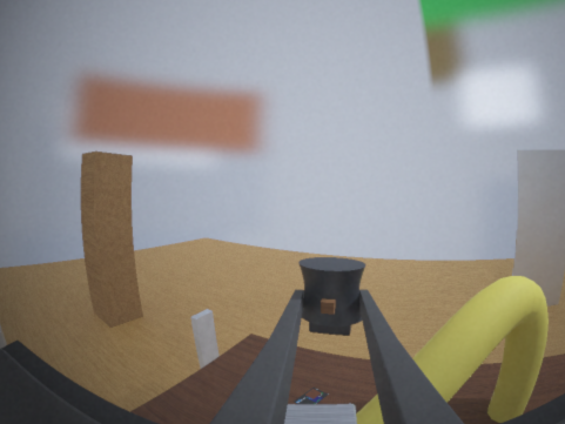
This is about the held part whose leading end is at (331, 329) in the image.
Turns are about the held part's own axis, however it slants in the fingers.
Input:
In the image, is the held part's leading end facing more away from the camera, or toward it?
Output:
Away
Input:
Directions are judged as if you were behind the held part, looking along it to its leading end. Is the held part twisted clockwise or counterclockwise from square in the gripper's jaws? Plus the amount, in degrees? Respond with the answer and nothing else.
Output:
10° clockwise
